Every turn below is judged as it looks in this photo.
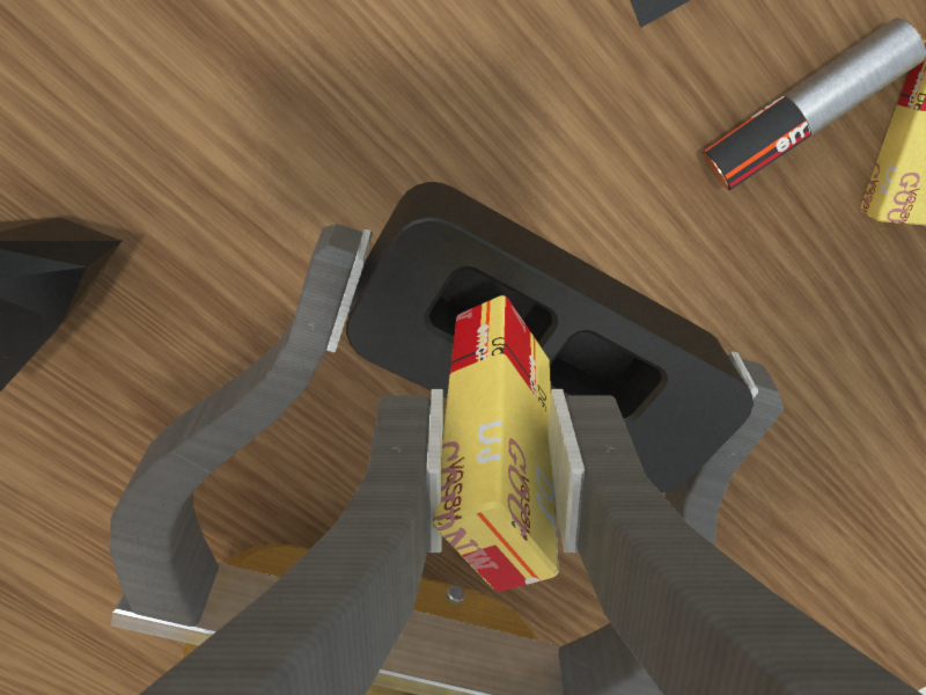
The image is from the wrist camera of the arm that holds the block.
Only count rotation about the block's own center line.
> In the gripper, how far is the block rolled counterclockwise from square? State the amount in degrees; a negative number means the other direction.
+31
